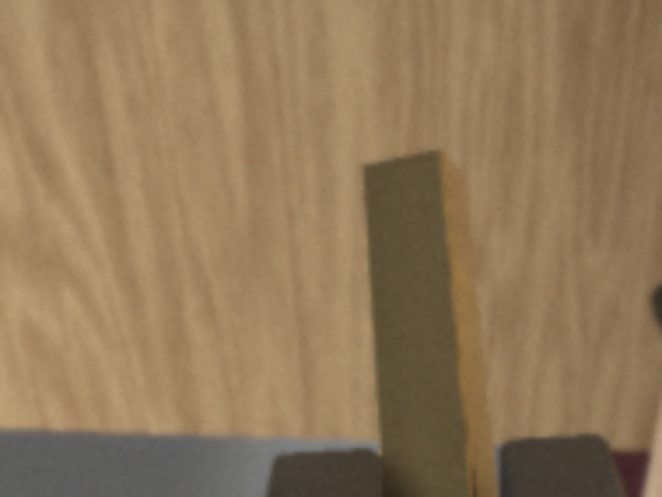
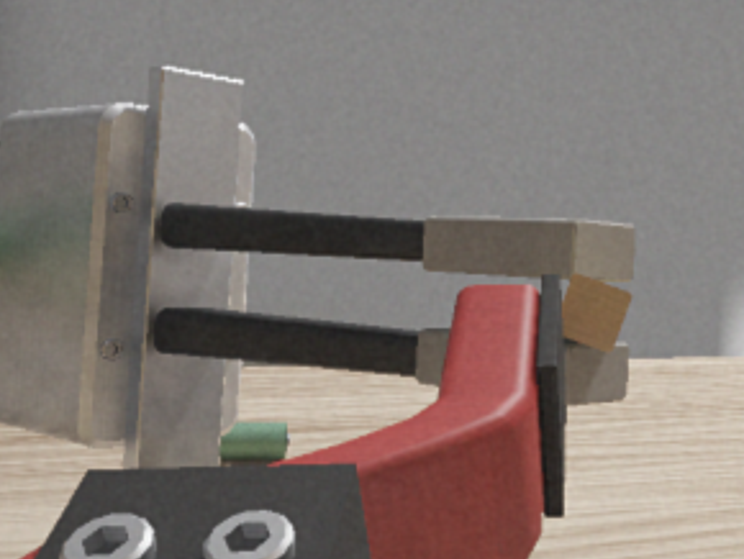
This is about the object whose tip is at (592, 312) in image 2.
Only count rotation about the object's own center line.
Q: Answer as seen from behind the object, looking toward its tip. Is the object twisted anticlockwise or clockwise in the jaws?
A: Anticlockwise
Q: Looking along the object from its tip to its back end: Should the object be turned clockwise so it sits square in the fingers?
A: No
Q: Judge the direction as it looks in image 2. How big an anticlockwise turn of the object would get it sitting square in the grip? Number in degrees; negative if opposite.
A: 17
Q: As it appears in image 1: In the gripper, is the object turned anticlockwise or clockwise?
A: Anticlockwise
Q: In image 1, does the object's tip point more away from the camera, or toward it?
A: Away
